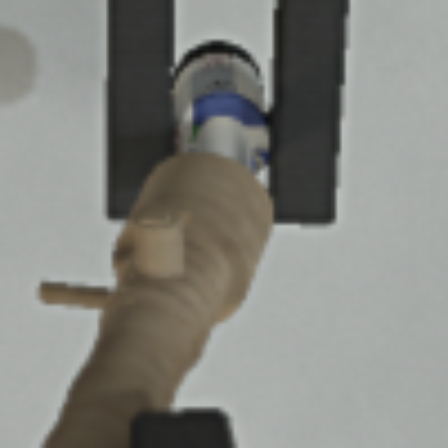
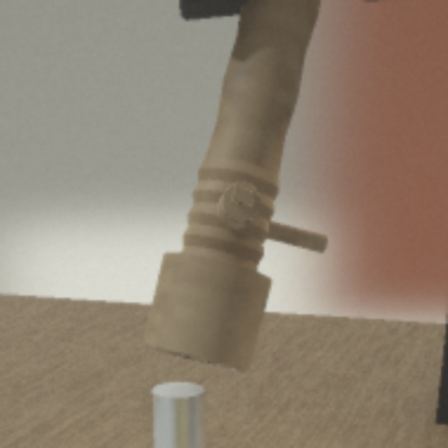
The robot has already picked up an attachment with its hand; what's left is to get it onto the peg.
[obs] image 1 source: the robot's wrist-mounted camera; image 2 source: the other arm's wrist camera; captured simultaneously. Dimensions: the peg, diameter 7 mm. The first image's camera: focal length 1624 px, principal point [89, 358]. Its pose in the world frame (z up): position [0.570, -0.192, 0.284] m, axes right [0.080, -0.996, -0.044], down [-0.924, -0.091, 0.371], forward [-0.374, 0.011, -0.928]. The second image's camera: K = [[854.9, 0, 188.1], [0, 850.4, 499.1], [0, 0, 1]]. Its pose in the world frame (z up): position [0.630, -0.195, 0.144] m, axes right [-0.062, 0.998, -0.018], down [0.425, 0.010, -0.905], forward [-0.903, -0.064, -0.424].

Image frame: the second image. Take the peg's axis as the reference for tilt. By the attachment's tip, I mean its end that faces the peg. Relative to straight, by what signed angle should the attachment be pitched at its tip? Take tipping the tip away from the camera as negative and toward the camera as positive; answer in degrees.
-17°

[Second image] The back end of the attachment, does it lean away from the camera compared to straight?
Yes

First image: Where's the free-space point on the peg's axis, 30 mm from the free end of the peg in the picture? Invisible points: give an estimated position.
[236, 311]

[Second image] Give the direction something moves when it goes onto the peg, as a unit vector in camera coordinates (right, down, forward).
[0.01, 0.91, 0.43]

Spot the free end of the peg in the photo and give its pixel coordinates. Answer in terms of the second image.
[178, 389]

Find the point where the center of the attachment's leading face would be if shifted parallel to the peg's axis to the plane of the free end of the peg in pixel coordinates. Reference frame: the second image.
[196, 395]

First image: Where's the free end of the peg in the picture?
[228, 219]

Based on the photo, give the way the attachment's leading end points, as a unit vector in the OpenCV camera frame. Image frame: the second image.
[-0.23, 0.96, 0.14]

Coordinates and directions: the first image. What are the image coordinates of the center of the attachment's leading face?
[208, 208]

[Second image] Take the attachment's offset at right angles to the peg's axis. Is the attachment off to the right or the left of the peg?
It's off to the right.

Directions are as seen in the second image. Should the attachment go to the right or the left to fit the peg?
It should go to the left.

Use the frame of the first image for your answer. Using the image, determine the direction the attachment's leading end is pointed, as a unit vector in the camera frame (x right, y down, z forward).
[0.29, -0.60, 0.75]

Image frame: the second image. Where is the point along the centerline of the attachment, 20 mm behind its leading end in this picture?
[232, 207]

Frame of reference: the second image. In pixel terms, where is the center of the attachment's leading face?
[196, 359]

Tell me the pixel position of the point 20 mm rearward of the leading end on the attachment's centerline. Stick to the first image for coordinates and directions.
[160, 314]

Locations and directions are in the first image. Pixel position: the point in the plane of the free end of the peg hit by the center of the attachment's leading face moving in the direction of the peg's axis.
[207, 196]

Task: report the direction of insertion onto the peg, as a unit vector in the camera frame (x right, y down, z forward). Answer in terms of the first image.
[0.05, -0.37, 0.93]

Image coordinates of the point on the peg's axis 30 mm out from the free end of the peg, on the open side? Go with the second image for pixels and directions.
[174, 155]

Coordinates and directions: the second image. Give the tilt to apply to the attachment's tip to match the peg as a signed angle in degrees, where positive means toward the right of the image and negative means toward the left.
+14°

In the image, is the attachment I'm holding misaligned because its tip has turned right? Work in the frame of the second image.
No

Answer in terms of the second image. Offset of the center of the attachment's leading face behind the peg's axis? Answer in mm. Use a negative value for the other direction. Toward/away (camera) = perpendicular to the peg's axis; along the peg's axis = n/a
-2.6

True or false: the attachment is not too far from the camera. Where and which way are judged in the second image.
True

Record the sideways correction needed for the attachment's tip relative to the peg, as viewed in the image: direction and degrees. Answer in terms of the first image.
Left, 16°

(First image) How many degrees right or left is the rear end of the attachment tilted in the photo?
16° left.
